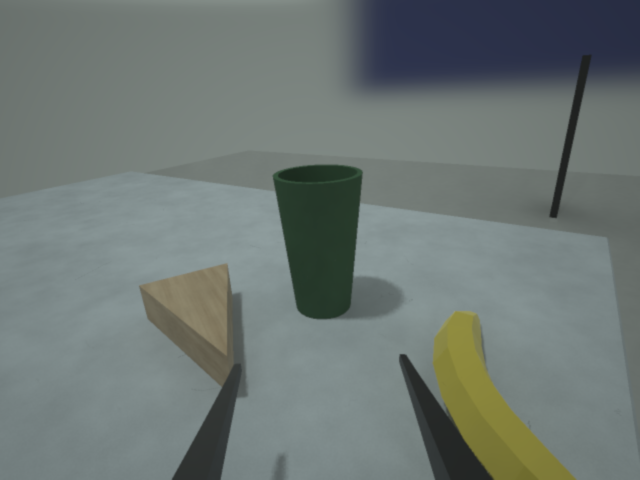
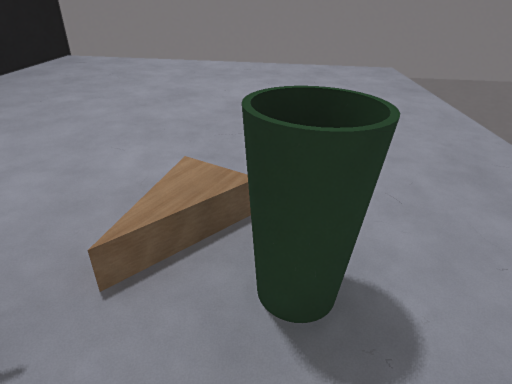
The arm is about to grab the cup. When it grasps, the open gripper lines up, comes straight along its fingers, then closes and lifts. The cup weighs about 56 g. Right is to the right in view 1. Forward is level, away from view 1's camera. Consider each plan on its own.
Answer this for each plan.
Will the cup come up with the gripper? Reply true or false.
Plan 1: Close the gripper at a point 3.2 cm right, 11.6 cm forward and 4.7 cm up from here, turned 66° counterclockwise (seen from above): false
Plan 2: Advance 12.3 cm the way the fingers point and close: true
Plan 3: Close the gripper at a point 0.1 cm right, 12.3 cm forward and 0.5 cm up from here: true
